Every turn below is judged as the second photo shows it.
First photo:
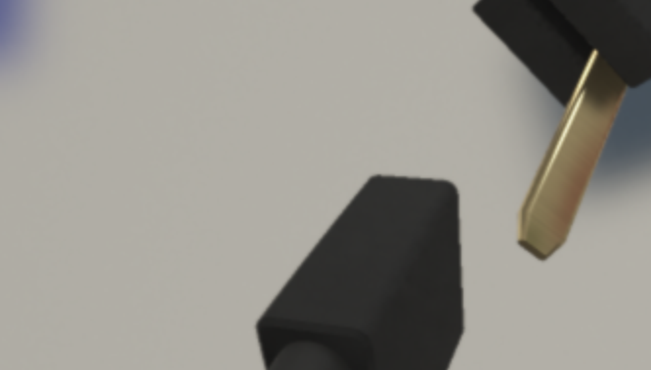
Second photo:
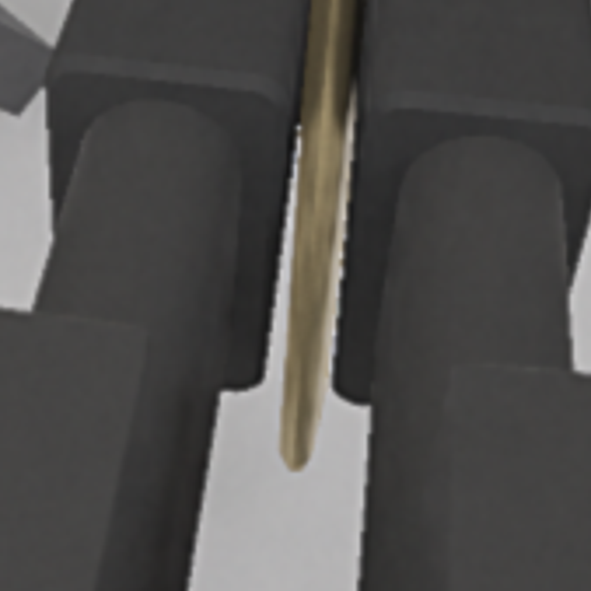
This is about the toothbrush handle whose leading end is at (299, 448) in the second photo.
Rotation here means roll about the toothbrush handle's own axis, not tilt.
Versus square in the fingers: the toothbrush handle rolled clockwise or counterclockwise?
clockwise

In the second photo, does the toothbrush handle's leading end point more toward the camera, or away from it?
away
